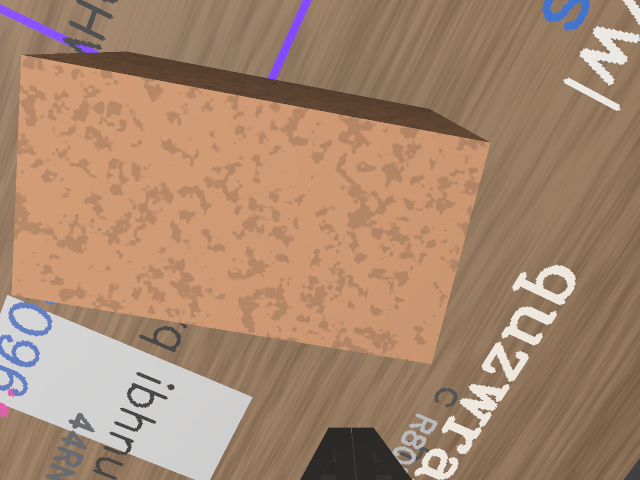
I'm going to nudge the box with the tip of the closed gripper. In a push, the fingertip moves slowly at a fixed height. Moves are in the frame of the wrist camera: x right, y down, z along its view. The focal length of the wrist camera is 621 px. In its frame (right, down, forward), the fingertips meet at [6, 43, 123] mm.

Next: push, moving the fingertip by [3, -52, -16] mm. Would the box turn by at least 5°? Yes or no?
Yes
